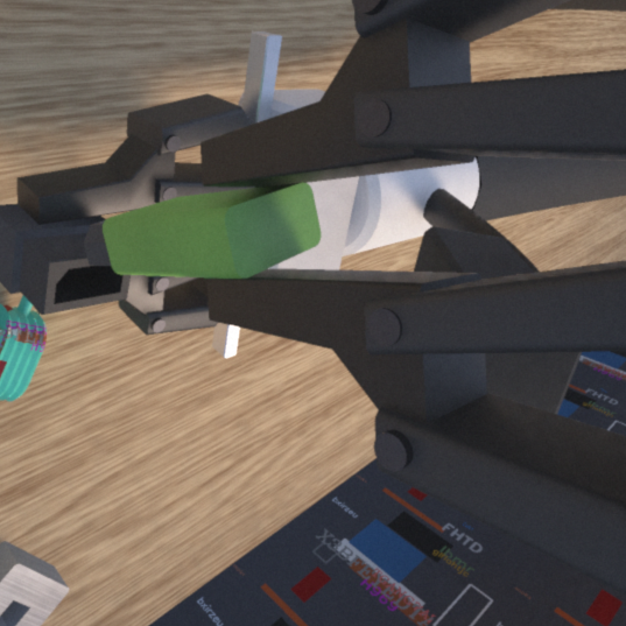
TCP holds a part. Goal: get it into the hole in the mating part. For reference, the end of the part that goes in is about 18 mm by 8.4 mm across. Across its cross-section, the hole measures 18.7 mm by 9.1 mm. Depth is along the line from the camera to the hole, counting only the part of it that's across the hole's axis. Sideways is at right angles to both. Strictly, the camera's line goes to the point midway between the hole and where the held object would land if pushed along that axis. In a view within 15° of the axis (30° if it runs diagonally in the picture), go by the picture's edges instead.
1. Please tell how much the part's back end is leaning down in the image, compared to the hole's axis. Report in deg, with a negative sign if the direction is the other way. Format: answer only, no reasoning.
-19

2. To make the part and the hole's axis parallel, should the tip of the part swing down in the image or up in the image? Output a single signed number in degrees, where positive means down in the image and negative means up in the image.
-19

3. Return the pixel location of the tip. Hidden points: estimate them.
(118, 235)

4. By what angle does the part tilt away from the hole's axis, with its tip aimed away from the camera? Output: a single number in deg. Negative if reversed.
+16

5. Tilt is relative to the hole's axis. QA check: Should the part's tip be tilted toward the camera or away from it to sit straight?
The tip should be tilted 16° toward the camera.

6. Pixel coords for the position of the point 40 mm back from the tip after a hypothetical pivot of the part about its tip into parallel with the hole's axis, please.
(233, 320)

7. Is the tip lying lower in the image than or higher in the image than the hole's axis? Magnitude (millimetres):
higher, 12.5 mm

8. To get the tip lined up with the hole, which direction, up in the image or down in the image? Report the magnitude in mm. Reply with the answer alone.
down, 12.5 mm

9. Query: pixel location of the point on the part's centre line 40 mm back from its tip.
(239, 229)

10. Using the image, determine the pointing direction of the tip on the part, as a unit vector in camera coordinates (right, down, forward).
[-0.67, 0.03, 0.74]

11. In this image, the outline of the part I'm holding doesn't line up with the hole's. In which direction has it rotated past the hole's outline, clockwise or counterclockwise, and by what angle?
Counterclockwise, 10°.

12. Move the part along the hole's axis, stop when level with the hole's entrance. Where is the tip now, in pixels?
(95, 218)

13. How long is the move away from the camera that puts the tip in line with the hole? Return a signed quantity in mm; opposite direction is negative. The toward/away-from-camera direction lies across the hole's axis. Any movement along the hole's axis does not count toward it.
+11.8

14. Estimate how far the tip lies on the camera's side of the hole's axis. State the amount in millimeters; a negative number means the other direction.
+11.8

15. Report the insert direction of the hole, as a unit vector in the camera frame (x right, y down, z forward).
[-0.64, -0.38, 0.67]

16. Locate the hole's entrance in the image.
(90, 282)

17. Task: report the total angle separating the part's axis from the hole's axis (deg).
24°
